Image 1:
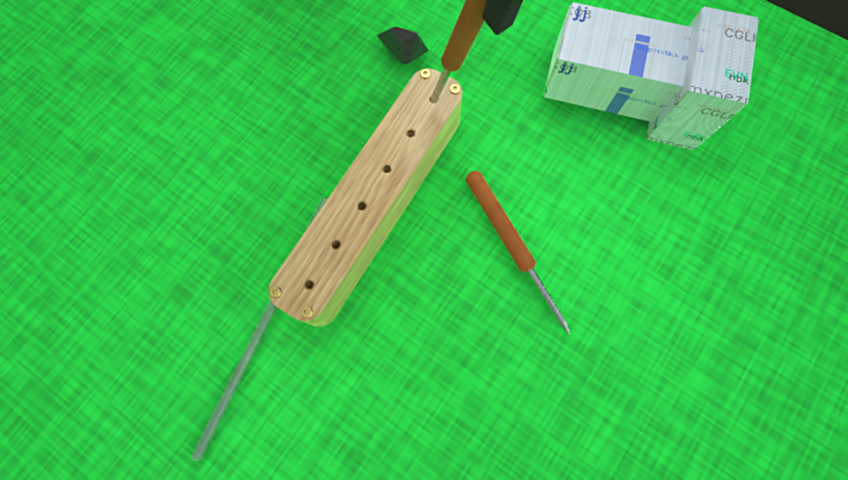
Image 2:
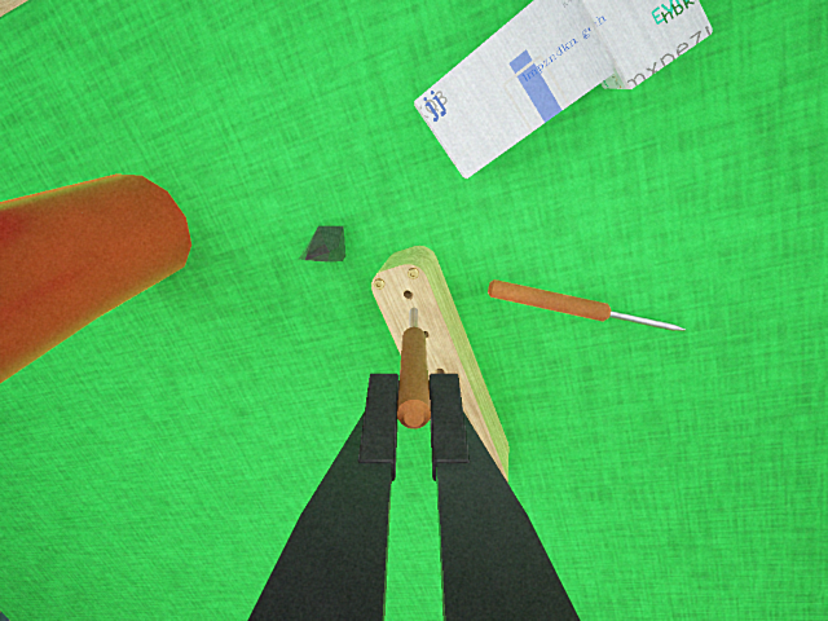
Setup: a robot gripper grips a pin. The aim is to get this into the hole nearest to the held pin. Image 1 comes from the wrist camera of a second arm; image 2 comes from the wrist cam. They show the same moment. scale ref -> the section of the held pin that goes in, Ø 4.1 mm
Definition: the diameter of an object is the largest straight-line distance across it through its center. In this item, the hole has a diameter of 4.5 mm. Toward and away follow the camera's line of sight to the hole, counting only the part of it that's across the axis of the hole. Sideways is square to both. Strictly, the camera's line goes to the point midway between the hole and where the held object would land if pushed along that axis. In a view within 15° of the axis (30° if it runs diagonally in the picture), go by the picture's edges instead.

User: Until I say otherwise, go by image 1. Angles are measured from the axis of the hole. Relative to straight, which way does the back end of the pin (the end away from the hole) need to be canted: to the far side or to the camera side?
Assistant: Far side
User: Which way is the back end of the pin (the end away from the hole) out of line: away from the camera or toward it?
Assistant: Toward it
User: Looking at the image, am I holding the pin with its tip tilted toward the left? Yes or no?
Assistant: Yes
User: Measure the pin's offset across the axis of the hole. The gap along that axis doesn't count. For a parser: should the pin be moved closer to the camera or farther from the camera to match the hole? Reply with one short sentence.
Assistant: It should be moved farther from the camera.
